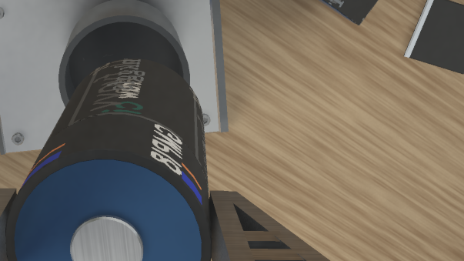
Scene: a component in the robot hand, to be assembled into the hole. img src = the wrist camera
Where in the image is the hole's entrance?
(124, 80)
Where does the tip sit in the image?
(134, 125)
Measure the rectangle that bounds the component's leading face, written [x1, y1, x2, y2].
[66, 58, 203, 189]
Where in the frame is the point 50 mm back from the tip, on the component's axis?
(114, 216)
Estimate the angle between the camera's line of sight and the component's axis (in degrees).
19°
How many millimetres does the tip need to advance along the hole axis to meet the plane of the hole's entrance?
Unclear when looking along the axis: roughly 21 to 43 mm. A side view would settle it.
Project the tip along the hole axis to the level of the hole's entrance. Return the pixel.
(132, 84)
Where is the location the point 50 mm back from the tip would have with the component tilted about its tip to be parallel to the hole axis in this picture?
(138, 217)
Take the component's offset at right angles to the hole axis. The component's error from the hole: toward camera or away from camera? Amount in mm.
Away from camera, 1.3 mm.
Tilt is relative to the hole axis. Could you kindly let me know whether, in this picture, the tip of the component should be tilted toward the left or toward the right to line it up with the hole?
The tip should be tilted toward the left.
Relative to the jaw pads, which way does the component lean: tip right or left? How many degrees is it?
Right, 3°
